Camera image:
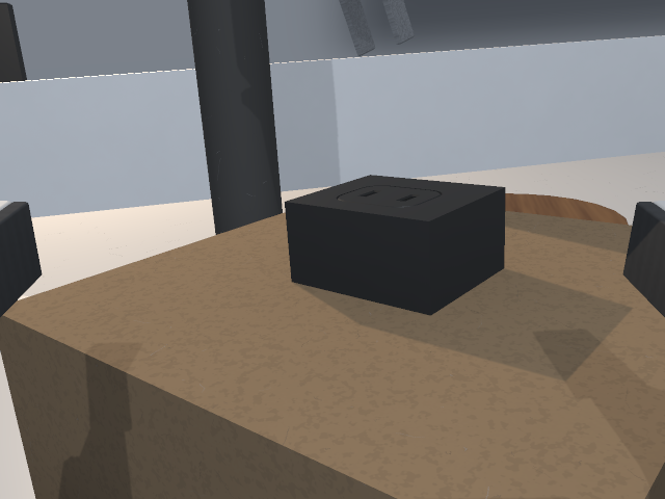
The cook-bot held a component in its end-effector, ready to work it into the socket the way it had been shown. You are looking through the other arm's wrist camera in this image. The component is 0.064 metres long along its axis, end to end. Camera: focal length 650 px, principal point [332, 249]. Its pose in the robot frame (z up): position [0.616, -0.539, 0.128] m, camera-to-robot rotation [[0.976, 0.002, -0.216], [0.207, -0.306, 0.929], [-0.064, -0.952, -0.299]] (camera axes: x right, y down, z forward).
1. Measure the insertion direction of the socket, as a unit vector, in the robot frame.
[0.00, 0.00, -1.00]
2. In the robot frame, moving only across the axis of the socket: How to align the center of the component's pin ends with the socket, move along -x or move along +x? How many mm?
-x, 1 mm
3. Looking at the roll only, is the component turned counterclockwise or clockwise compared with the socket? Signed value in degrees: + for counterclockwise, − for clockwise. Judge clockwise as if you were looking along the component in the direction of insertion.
-1
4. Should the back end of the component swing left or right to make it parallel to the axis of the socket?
Right
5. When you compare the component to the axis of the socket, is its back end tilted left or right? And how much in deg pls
Left, 16 degrees
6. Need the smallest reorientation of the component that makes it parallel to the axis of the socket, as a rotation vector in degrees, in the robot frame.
[-7, 15, 0]
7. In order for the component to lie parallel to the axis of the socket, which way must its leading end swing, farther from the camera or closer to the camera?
Closer
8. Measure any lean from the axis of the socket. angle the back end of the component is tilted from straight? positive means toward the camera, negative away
+5°
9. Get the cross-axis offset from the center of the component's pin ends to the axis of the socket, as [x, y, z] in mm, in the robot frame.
[-0.6, -1.2, 0.0]
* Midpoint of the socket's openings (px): [388, 195]
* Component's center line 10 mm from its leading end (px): [373, 7]
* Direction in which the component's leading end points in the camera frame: [0.34, 0.88, 0.34]
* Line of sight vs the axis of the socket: 77 degrees
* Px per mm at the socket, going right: 3.7
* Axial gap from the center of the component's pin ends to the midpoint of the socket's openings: 39 mm
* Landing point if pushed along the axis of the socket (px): [391, 194]
